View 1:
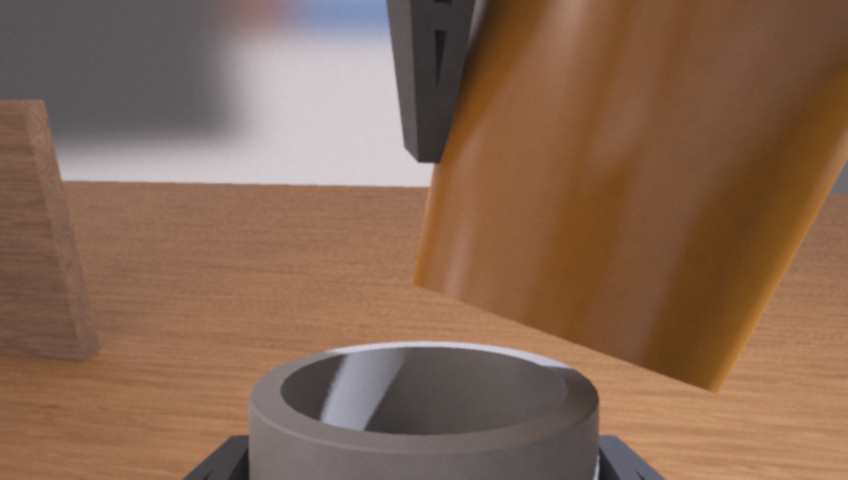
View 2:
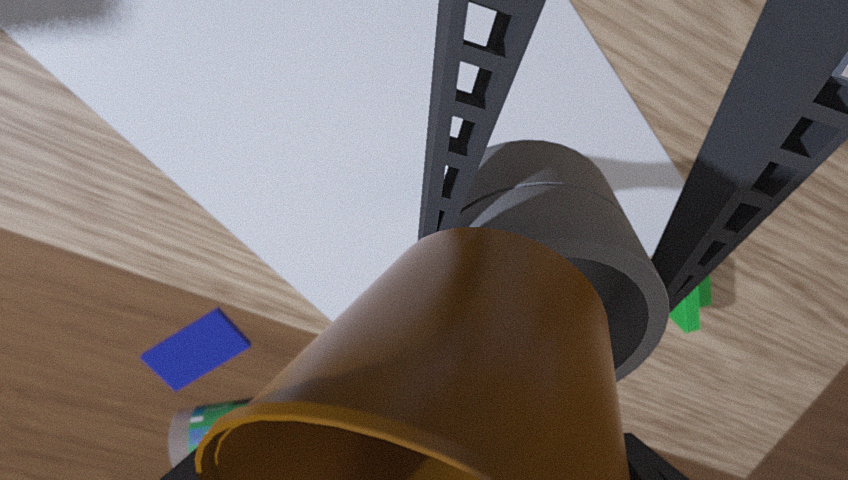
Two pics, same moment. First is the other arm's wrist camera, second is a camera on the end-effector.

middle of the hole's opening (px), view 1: (424, 379)
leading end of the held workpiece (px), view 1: (553, 334)
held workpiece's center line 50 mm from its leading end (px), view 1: (644, 62)
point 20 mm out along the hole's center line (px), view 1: (424, 274)
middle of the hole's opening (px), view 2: (546, 334)
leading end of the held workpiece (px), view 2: (492, 318)
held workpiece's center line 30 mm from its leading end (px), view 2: (452, 429)
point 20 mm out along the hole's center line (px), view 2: (562, 398)
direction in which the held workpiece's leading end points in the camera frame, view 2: [0.34, -0.58, 0.74]
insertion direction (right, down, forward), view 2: [-0.02, -0.61, 0.79]
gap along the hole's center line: 11.2 mm
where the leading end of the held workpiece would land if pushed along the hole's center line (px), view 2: (486, 284)
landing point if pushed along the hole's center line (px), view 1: (552, 400)
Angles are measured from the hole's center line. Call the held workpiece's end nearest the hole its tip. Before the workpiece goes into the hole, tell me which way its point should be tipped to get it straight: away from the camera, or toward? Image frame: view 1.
Away
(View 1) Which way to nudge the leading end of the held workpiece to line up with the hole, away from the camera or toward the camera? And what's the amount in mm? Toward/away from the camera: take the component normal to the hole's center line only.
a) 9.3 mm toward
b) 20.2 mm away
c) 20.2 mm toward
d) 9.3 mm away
d
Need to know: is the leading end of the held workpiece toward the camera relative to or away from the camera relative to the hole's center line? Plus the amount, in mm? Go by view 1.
toward, 9.3 mm
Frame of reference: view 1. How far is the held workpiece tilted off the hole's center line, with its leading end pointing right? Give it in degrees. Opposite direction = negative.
-19
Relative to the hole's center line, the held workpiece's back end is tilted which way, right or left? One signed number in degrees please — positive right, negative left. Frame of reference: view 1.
19
